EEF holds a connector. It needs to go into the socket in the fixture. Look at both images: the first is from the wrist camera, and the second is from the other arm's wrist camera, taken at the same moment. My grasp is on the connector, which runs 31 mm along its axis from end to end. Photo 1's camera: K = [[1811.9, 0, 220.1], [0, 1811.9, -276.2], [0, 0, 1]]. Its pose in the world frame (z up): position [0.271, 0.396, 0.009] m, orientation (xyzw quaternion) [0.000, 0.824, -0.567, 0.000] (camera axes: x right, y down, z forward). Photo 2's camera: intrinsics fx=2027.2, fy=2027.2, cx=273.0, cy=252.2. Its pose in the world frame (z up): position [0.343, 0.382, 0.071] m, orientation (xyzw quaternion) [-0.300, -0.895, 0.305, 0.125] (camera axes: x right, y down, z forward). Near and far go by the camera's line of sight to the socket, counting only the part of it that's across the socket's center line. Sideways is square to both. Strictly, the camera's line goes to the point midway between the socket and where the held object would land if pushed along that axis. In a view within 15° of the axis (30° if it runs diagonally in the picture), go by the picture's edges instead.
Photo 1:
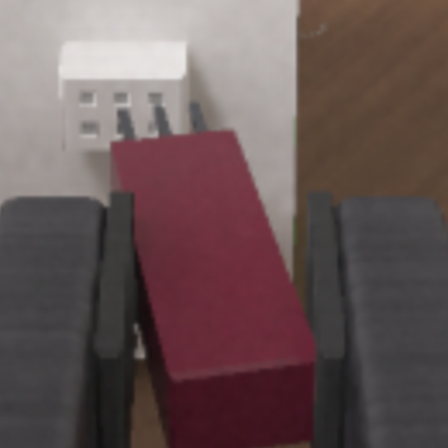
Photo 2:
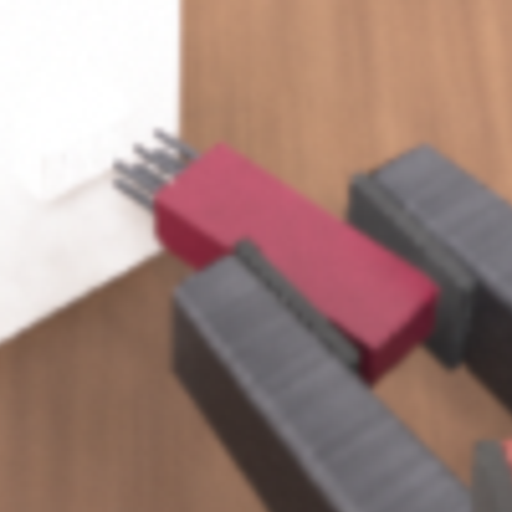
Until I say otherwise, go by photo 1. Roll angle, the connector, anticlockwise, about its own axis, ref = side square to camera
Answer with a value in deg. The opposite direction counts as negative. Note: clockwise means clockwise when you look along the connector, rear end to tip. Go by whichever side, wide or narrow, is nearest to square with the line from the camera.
-14
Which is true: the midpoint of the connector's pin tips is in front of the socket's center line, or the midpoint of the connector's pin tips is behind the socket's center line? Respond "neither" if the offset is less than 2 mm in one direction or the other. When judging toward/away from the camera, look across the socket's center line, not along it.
neither
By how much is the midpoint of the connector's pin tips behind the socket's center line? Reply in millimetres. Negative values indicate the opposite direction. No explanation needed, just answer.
-1.6
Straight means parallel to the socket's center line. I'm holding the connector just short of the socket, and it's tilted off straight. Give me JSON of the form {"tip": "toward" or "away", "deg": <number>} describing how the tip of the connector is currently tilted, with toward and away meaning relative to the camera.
{"tip": "away", "deg": 3}
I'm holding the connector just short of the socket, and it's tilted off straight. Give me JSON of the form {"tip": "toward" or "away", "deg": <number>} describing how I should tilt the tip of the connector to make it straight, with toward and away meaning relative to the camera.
{"tip": "toward", "deg": 3}
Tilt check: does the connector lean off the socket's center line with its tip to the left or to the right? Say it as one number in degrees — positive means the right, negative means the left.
-11
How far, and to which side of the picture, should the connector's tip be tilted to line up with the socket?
11° to the right
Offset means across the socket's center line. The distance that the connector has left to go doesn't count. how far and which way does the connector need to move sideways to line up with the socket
2.6 mm left
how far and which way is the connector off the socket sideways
2.6 mm right
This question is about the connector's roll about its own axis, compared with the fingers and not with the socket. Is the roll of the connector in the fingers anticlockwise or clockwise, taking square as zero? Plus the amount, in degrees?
0°
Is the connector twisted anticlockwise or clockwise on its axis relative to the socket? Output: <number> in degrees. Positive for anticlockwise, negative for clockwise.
0
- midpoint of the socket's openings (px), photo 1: [122, 114]
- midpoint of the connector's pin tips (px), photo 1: [158, 125]
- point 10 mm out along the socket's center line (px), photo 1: [115, 195]
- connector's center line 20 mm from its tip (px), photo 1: [210, 296]
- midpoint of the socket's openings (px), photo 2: [87, 155]
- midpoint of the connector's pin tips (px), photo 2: [135, 155]
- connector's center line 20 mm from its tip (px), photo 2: [307, 273]
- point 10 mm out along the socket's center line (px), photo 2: [153, 226]
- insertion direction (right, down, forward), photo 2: [-0.61, -0.63, 0.47]
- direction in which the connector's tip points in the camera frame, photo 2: [-0.75, -0.51, 0.41]
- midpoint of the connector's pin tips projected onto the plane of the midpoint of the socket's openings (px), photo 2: [112, 132]
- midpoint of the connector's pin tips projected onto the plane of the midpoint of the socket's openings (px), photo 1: [159, 98]
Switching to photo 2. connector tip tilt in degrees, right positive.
-11
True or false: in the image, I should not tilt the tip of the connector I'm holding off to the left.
True
